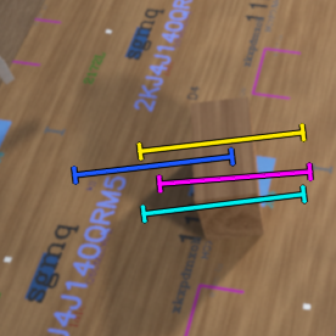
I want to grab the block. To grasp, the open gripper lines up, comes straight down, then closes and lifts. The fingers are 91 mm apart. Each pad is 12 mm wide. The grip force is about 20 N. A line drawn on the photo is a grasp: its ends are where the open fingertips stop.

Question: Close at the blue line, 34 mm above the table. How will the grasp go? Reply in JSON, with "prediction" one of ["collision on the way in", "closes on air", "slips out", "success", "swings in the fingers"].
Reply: {"prediction": "collision on the way in"}
